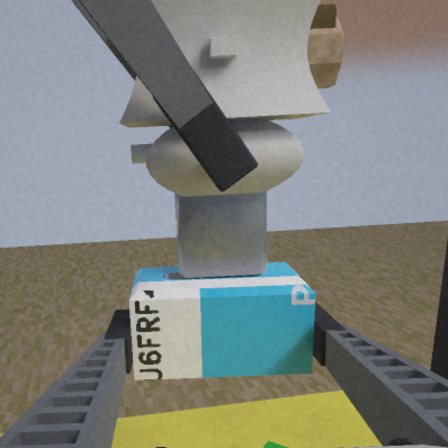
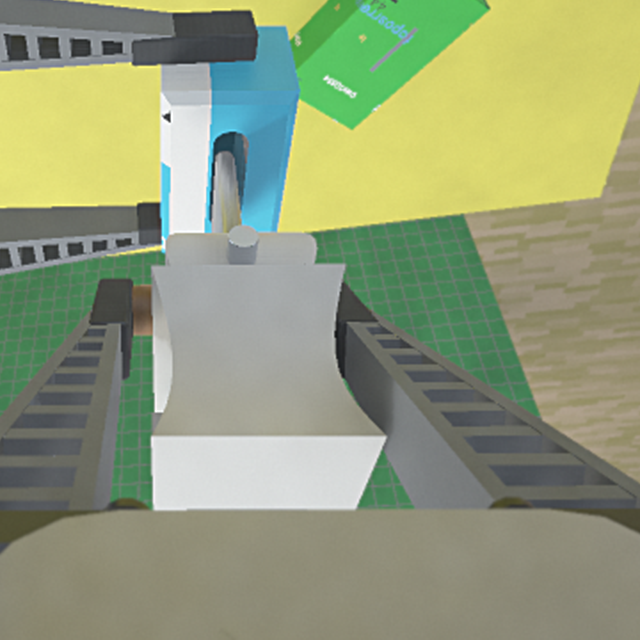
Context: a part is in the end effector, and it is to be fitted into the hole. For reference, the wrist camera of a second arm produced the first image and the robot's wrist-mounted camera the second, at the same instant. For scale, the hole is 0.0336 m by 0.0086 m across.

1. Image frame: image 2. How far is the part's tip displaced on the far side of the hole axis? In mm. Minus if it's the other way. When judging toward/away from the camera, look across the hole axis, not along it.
3.1
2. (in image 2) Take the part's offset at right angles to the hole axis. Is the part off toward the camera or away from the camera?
away from the camera
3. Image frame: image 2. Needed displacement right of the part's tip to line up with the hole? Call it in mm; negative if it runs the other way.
1.7
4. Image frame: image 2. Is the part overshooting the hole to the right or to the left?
left
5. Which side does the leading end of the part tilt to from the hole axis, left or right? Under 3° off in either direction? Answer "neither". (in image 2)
neither
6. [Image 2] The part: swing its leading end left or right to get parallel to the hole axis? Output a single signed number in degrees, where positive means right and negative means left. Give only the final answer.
1
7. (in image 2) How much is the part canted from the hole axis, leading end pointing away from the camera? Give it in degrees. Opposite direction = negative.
1
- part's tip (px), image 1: [222, 274]
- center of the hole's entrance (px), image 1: [212, 274]
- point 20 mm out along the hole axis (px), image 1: [211, 216]
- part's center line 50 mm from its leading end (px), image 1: [218, 118]
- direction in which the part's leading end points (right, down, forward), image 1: [0.05, 0.96, 0.26]
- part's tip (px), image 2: [221, 192]
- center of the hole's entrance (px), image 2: [227, 182]
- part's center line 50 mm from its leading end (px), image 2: [237, 357]
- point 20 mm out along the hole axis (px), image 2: [233, 241]
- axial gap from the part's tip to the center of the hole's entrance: 0.3 mm
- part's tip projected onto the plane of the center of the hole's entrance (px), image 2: [221, 191]
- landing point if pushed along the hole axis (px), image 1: [222, 275]
